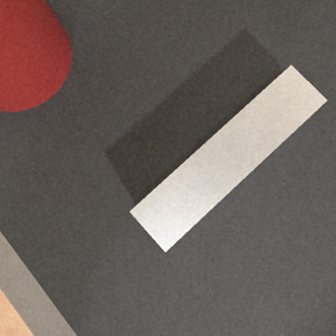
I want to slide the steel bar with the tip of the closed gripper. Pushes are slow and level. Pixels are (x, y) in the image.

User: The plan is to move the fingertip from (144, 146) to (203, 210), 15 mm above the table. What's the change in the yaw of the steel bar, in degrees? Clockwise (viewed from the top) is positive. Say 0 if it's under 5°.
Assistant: -31
